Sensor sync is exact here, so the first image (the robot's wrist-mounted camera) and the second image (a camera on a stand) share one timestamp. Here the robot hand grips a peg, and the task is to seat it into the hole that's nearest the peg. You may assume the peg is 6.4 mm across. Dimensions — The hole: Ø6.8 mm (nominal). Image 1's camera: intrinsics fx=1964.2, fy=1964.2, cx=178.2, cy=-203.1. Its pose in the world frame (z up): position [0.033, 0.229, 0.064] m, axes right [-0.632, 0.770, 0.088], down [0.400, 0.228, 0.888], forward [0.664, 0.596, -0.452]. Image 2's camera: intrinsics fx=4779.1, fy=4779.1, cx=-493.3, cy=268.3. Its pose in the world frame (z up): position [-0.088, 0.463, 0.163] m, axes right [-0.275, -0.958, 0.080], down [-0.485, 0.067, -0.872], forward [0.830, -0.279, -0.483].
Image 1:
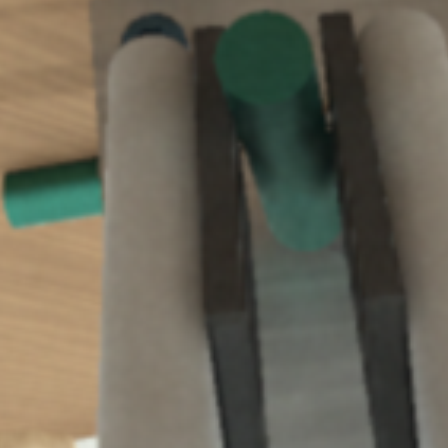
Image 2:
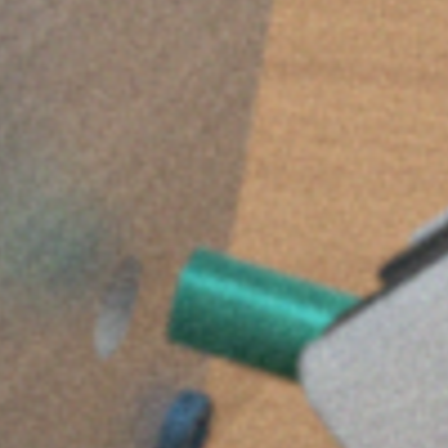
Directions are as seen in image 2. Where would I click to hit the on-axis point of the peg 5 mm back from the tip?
[261, 319]
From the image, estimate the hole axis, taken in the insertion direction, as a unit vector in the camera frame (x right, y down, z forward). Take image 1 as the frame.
[0.08, 0.45, 0.89]
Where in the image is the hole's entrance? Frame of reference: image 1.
[348, 213]
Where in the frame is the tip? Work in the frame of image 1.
[305, 212]
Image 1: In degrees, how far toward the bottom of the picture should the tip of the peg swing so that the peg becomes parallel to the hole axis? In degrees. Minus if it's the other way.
-0.8
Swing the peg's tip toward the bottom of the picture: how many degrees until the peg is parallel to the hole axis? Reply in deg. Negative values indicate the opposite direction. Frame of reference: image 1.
-0.8
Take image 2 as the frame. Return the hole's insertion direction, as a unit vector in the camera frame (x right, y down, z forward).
[-0.86, -0.30, 0.40]
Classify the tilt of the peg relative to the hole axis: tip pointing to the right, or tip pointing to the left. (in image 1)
right
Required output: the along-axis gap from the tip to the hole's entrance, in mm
3.0 mm
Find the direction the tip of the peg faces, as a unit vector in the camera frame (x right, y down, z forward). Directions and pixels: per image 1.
[0.13, 0.46, 0.88]
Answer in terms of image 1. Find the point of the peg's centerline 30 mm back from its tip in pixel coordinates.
[274, 93]
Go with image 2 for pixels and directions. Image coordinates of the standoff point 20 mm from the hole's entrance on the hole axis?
[423, 408]
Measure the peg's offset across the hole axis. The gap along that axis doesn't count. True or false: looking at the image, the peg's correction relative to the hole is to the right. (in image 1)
True
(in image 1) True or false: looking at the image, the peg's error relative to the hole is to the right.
False
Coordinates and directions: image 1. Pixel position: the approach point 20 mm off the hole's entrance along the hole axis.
[346, 143]
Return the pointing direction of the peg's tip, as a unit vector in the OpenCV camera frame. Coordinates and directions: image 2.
[-0.88, -0.30, 0.36]
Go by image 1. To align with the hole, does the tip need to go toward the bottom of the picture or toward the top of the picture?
up
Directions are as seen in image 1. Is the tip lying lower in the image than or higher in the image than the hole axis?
lower
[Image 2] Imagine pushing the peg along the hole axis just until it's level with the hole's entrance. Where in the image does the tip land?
[141, 280]
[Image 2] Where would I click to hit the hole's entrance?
[118, 306]
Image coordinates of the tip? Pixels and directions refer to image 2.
[185, 295]
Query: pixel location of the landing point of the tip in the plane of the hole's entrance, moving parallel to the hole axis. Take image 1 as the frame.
[306, 221]
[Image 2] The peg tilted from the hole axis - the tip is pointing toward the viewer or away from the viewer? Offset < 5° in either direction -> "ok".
ok
